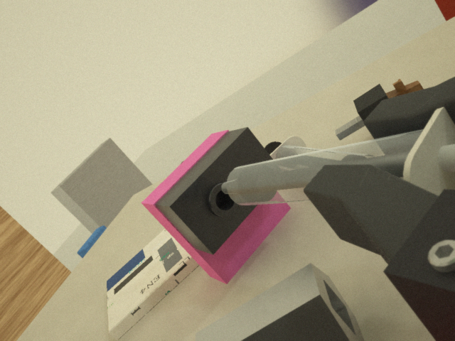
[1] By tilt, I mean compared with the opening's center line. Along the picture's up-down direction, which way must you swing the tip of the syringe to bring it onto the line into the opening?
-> Upward

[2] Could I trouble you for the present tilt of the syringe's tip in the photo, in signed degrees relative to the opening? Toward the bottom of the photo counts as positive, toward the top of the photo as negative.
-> +4.8°

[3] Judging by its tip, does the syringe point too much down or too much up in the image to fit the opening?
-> down

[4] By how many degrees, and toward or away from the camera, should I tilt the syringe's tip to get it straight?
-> 4.6 degrees, away from the camera.

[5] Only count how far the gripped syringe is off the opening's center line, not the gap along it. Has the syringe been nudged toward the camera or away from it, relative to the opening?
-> Toward it

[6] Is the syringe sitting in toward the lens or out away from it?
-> in

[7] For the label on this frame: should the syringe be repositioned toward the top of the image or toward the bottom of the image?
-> Bottom

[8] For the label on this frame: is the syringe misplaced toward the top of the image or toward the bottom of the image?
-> Top

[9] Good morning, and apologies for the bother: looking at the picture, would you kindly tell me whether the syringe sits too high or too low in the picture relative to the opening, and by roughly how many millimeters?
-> Too high, by 4.8 mm
